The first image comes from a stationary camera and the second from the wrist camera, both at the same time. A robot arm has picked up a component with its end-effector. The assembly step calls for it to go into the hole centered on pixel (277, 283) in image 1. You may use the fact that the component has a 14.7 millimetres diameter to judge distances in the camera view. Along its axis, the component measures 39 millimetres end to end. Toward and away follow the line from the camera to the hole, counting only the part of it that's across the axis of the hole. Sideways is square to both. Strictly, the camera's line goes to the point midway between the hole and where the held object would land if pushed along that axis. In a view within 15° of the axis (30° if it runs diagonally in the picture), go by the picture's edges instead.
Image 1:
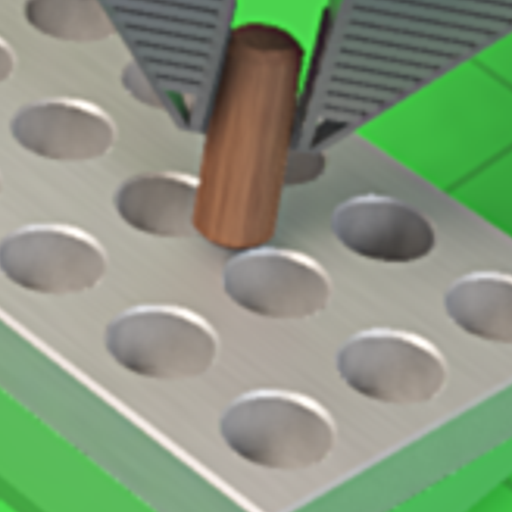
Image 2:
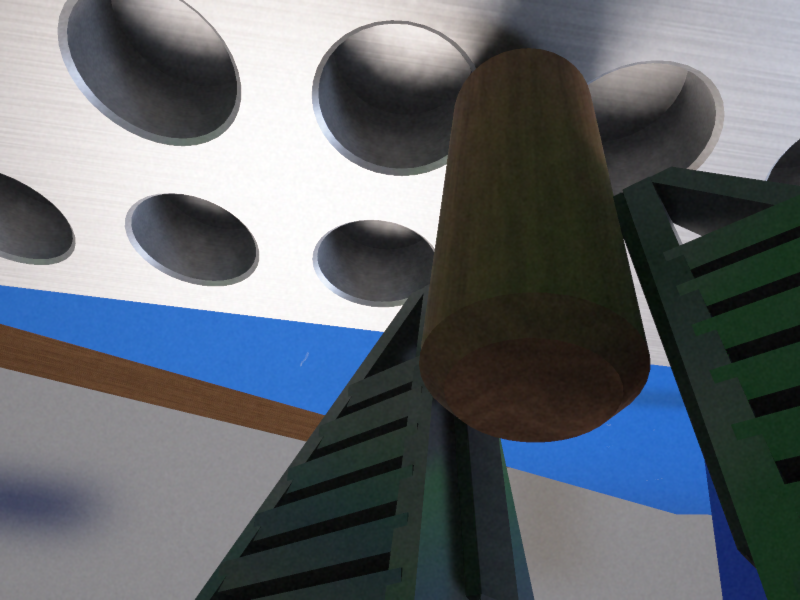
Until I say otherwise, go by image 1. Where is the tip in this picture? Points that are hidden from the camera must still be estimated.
(232, 234)

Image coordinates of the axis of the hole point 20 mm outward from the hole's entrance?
(293, 190)

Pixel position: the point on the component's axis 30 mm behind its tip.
(256, 82)

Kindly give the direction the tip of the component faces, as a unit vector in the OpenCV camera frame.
[-0.17, 0.86, 0.49]

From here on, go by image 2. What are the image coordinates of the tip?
(520, 109)

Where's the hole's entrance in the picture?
(630, 140)

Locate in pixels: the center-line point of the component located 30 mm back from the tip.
(527, 299)

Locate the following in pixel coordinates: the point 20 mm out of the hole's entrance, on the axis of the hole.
(671, 268)

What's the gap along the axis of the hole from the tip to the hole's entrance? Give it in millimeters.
0.8 mm

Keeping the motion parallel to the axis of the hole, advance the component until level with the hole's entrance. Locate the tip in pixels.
(520, 105)

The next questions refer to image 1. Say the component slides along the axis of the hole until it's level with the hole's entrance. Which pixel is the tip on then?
(231, 238)

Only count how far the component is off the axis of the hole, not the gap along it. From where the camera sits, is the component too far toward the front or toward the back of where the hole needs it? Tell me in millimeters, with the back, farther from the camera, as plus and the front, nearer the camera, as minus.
+10.7 mm

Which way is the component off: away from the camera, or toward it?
away

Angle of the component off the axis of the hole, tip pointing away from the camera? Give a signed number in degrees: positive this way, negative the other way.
-7.1

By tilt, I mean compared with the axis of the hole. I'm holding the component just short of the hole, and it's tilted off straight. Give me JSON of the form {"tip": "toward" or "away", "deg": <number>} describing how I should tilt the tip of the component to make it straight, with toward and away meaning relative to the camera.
{"tip": "away", "deg": 7.1}

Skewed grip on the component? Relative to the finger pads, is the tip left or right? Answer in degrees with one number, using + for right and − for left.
3.3

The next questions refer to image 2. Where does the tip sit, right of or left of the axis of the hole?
left

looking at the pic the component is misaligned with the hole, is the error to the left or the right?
to the left
